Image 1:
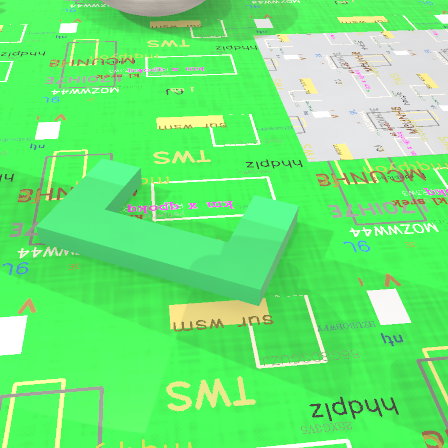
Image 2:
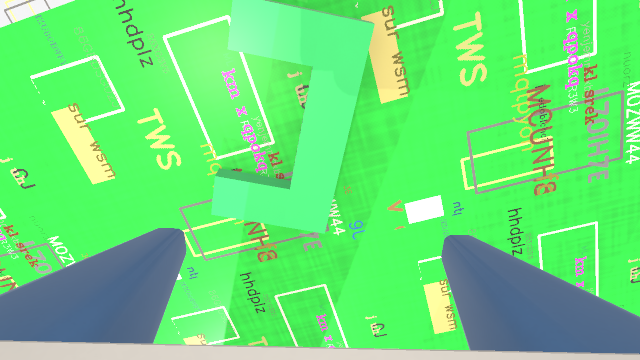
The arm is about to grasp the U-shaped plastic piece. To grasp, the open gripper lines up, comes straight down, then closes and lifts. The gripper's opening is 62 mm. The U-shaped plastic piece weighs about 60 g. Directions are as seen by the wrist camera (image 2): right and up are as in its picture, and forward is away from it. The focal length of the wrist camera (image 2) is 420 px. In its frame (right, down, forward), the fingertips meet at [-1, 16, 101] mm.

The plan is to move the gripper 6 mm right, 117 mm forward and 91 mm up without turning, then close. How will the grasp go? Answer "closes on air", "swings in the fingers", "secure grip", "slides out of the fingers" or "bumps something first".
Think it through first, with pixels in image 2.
Open fingertips: [269, 32] and [389, 36]
Their height above the table: 6 mm
Way in: a finger hits the U-shaped plastic piece at [260, 28].
Answer: bumps something first

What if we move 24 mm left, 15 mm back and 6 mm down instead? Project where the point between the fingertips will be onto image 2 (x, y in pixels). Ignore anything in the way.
[199, 282]

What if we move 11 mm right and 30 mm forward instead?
[351, 230]

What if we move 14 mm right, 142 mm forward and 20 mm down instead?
[341, 240]

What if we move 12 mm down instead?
[314, 293]
